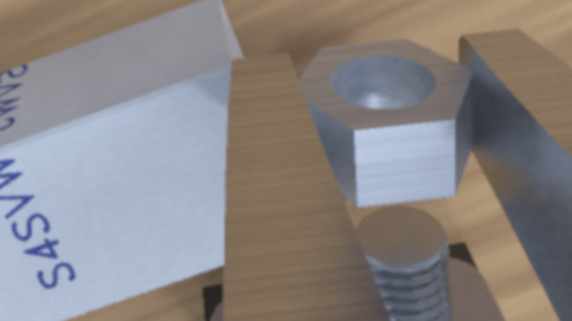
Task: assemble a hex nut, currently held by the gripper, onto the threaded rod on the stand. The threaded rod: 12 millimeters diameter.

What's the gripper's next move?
Swing the hex nut's tail end 3.7 degrees to the left, pivoting on its leading end. Shift the hex nut 0.7 mm to the right. Then push it straight on.
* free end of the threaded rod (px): [399, 234]
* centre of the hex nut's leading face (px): [385, 154]
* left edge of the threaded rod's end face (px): [354, 236]
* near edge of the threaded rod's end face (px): [403, 267]
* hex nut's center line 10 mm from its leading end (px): [382, 82]
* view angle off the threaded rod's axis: 49.0 degrees
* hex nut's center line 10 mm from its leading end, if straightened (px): [377, 83]
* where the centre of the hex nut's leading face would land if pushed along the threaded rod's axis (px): [394, 237]
